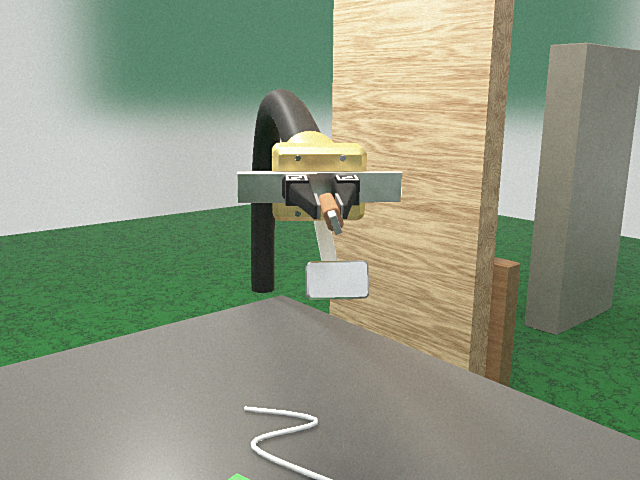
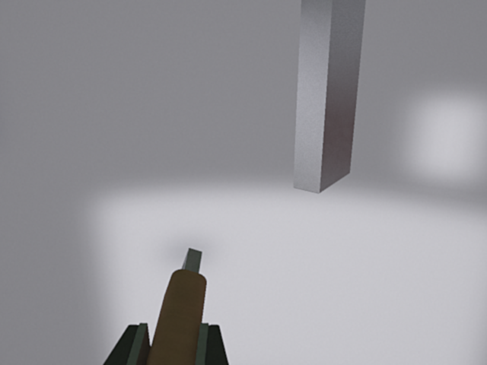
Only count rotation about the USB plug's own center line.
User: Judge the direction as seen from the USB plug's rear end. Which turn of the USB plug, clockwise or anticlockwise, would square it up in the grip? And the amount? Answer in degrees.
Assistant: 19.8° anticlockwise
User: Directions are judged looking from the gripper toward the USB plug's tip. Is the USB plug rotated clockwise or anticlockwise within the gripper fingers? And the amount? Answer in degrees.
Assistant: 19.8° clockwise
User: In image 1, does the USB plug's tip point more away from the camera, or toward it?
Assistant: Toward
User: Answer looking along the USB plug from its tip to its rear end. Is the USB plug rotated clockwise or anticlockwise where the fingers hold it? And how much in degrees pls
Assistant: 19.8° anticlockwise
